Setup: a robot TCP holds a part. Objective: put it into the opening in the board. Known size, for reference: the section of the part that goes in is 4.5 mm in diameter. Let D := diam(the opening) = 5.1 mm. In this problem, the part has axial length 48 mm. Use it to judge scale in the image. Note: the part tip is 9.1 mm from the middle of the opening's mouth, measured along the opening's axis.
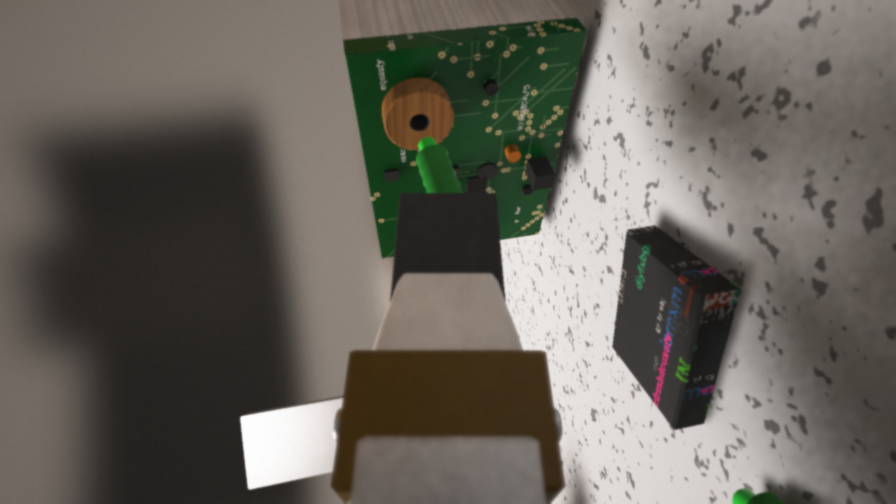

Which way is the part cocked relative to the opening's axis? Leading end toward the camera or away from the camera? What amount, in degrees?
toward, 5°
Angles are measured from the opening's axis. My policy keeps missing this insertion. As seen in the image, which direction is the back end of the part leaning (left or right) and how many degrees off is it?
Right, 4 degrees
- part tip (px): (426, 143)
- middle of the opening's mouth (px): (419, 122)
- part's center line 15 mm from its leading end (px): (441, 184)
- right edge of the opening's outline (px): (428, 120)
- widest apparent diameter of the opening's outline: 19 px
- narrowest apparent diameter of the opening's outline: 16 px
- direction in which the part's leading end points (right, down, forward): [-0.27, -0.80, 0.54]
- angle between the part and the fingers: 16°
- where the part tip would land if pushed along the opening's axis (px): (421, 122)
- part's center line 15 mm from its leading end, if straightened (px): (437, 182)
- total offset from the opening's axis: 0.4 mm
